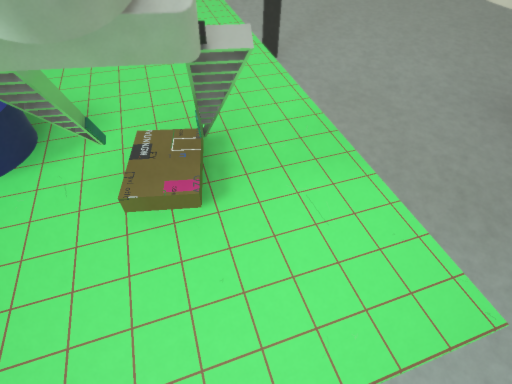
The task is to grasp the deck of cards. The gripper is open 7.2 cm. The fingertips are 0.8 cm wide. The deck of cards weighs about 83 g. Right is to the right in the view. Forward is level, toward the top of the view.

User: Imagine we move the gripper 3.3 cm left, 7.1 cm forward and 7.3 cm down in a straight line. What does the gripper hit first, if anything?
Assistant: The deck of cards
